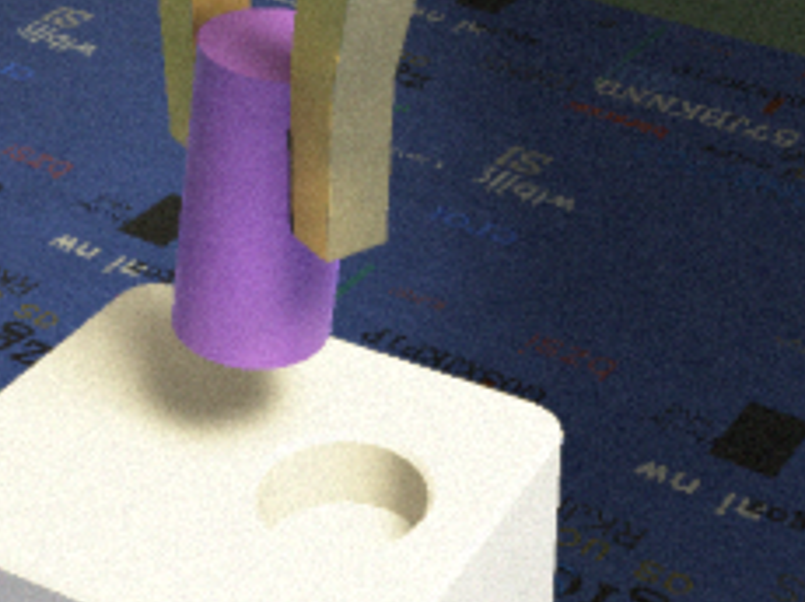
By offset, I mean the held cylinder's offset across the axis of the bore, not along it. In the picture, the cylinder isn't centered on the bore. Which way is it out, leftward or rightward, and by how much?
Leftward, 14.9 mm
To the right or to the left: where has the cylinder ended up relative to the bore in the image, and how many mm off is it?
To the left, 14.9 mm
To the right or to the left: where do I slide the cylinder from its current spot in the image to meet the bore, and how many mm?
To the right, 14.9 mm
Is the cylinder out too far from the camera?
Yes
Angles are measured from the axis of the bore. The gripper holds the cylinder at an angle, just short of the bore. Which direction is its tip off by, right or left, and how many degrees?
Left, 7 degrees
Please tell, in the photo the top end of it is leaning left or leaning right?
right
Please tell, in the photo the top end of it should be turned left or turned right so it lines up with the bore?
left
